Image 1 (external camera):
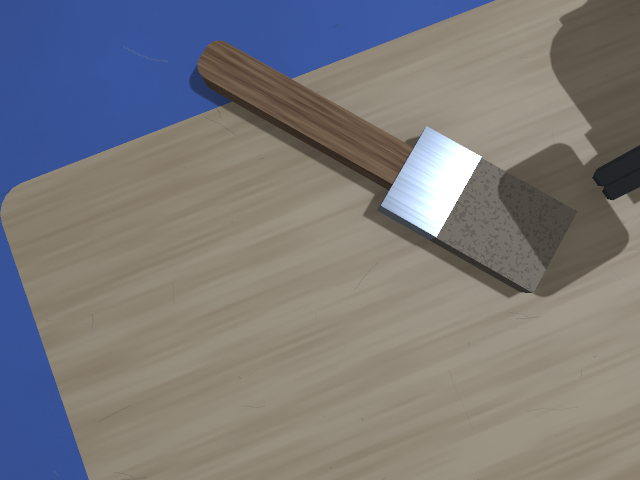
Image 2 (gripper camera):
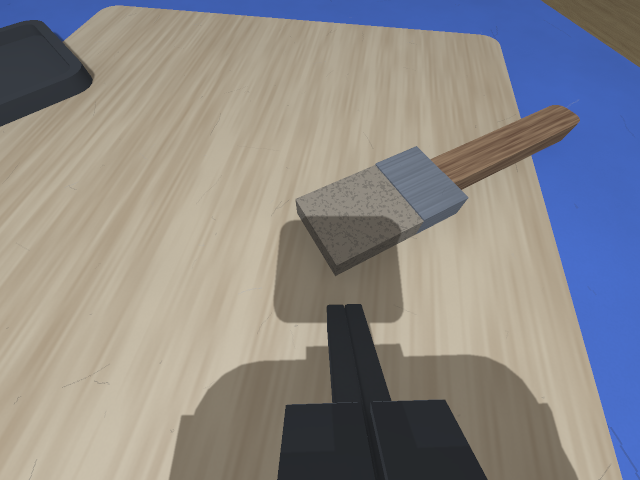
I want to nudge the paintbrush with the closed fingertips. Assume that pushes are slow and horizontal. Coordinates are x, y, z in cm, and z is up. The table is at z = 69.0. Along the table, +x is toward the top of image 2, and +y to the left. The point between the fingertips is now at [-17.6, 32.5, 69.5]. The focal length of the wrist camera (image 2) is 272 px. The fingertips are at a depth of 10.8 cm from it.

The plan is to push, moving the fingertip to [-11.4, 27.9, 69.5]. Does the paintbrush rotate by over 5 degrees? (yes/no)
yes

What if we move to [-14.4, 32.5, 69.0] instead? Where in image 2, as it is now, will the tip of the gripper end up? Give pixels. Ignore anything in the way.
[340, 249]

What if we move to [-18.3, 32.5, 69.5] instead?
[344, 335]

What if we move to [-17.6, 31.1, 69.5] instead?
[379, 315]
